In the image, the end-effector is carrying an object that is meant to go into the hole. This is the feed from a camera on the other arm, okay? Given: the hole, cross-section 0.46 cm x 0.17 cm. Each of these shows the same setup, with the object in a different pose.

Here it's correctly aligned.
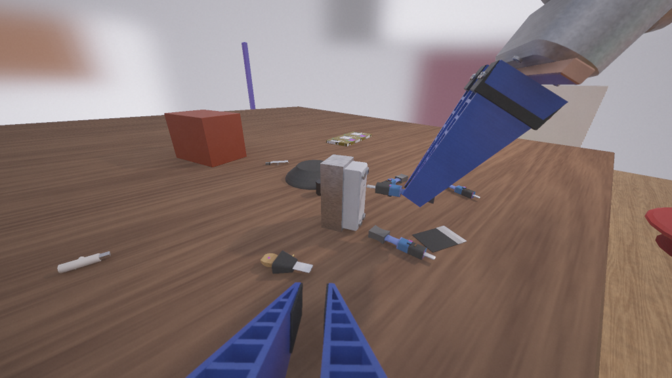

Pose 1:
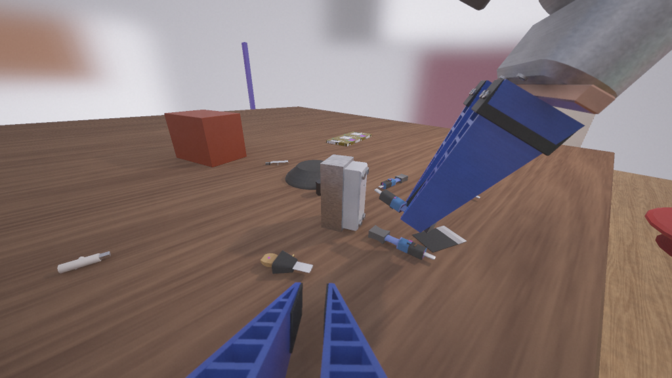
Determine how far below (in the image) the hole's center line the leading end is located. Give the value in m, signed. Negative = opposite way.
0.0018

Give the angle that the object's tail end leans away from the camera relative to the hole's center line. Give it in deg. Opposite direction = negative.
-19

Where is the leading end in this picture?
[375, 189]

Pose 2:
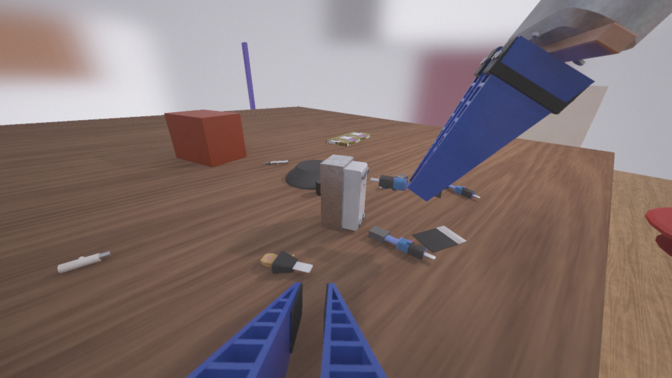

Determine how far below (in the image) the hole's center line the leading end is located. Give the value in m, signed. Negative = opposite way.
-0.0062

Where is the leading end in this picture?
[370, 179]

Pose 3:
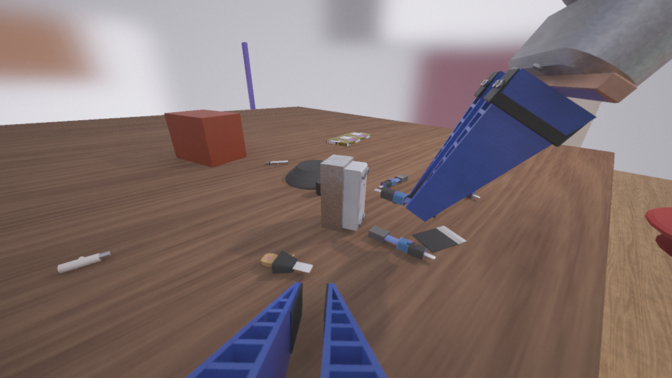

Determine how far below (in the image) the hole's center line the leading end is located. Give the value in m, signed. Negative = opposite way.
0.0020

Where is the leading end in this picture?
[375, 189]

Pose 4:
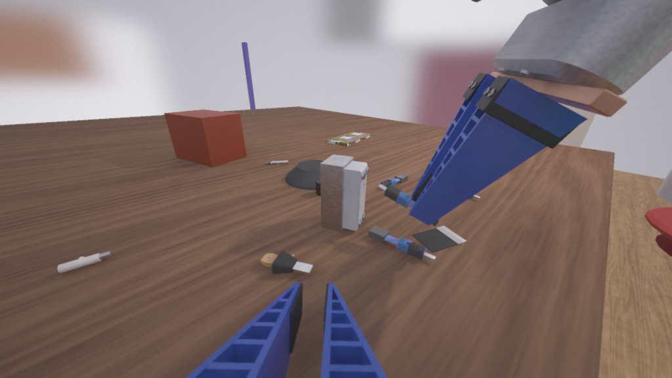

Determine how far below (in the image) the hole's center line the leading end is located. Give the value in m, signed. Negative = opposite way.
-0.0022

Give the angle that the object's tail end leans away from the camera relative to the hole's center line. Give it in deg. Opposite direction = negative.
-10

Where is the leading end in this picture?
[379, 185]

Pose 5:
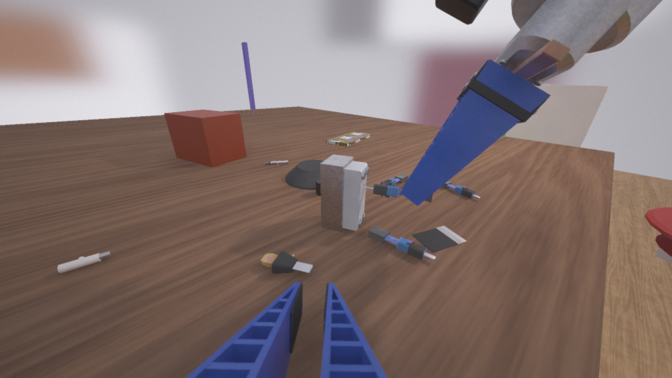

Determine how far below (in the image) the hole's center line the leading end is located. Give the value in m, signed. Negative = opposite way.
0.0016

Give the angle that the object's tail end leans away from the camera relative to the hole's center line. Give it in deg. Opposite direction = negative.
3

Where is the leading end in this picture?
[364, 187]

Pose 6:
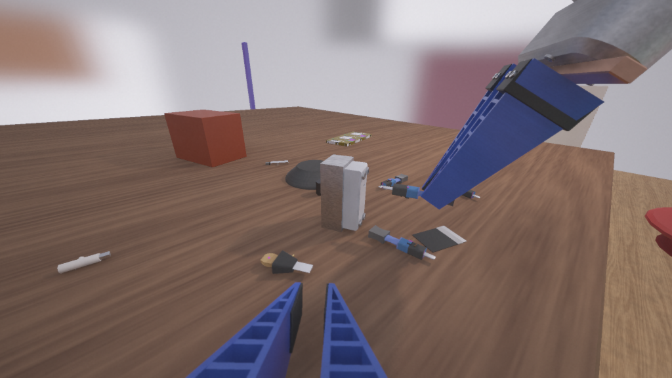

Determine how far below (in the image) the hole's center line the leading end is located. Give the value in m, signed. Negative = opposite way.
-0.0011

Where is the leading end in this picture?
[383, 187]

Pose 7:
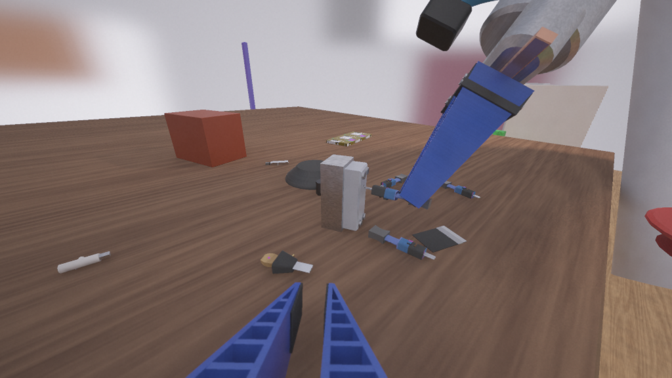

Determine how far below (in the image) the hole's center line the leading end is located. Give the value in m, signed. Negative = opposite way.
0.0015

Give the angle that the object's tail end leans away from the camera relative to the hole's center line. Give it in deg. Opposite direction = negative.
-10

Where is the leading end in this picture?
[364, 187]
